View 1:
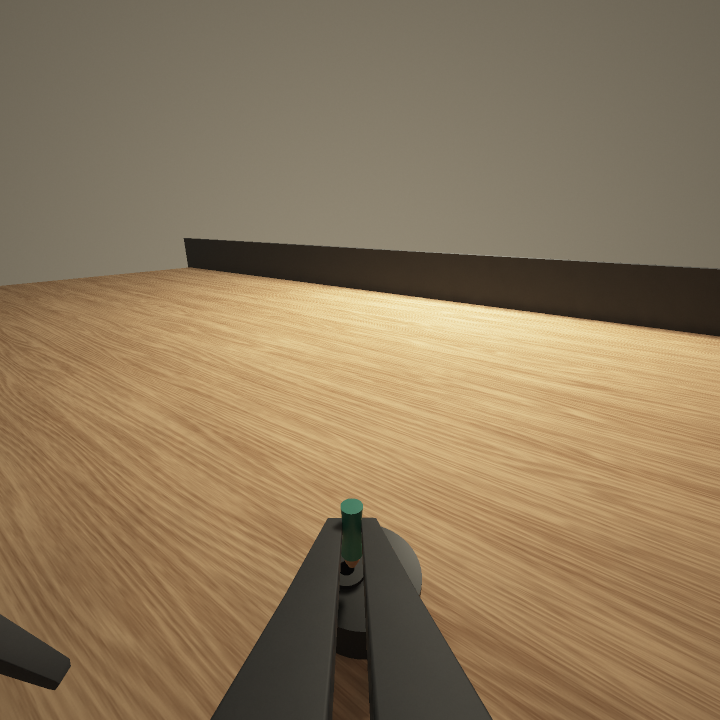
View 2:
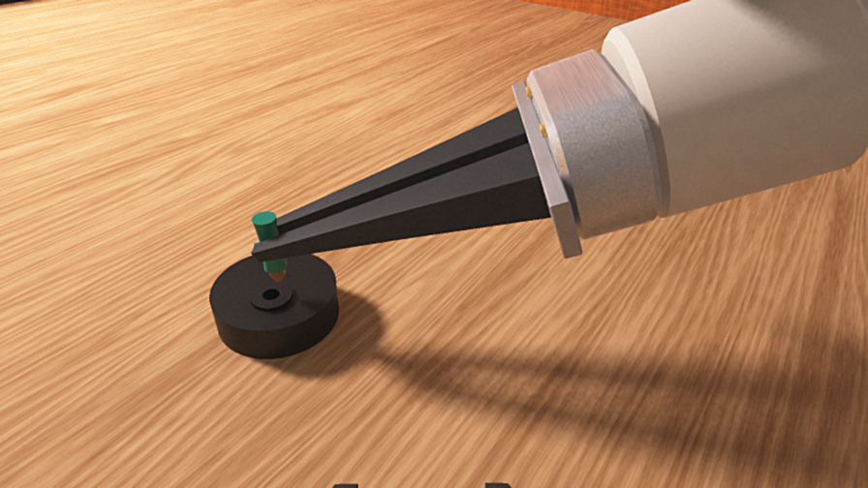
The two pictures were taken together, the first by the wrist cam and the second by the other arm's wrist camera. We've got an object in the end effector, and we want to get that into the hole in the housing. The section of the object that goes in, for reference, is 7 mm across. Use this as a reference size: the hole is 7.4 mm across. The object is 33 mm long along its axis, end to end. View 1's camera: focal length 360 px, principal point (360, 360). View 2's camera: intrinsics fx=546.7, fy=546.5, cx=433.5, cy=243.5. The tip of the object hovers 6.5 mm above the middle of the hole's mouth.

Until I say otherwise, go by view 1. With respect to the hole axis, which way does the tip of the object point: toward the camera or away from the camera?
toward
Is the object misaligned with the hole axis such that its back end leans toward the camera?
no
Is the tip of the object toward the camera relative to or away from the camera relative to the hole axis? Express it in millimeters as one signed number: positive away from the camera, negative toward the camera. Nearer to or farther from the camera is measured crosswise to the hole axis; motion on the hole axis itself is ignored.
-3.8
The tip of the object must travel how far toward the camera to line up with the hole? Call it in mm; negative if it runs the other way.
-3.8
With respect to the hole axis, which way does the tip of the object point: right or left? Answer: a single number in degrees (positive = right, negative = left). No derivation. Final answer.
+0.3
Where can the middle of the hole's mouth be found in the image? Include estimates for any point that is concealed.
(346, 568)
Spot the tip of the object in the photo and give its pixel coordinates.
(352, 565)
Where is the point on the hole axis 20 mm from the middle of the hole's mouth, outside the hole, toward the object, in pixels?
(346, 535)
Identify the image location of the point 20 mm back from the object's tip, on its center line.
(351, 529)
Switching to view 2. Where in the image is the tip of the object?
(279, 279)
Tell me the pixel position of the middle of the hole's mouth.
(271, 294)
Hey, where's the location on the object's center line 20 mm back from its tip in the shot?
(270, 243)
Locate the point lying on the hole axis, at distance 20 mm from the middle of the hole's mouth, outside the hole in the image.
(264, 258)
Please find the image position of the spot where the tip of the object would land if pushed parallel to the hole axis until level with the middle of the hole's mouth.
(281, 290)
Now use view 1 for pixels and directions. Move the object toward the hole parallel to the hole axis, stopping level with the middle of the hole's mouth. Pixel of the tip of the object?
(351, 575)
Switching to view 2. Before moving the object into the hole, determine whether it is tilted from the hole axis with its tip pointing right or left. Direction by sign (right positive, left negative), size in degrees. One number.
+2.8
